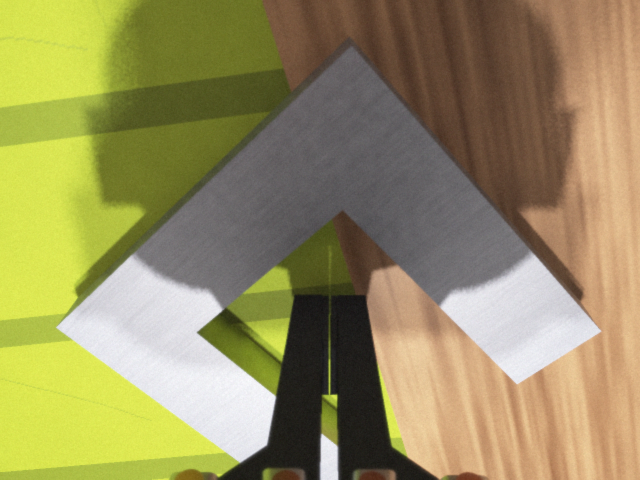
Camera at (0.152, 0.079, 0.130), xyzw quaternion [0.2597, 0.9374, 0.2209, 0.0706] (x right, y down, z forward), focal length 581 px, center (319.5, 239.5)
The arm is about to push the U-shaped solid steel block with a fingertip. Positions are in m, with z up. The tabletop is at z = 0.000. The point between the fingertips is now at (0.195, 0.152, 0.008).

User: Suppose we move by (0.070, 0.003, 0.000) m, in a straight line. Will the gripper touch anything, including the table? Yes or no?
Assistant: Yes
